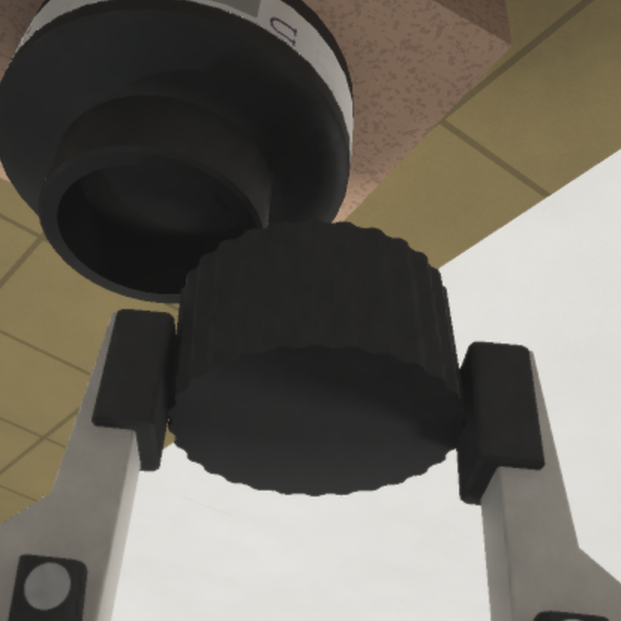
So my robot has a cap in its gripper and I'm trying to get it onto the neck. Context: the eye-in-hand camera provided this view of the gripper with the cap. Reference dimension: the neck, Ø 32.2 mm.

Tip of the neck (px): (149, 234)
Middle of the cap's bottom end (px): (312, 308)
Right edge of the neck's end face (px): (258, 253)
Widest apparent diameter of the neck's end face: 222 px
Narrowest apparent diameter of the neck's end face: 144 px
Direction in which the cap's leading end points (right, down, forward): [0.03, -0.72, 0.69]
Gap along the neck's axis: 4.2 mm
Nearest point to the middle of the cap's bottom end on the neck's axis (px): (143, 257)
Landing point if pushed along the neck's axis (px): (314, 285)
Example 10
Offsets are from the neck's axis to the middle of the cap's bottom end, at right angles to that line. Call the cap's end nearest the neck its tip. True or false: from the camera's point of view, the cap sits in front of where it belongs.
False
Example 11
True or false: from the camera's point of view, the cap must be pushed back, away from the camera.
False
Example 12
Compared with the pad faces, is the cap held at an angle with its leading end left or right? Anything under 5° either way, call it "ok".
ok
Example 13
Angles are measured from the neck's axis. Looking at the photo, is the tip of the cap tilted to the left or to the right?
To the left.
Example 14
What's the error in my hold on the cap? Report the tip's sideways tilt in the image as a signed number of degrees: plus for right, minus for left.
-5°
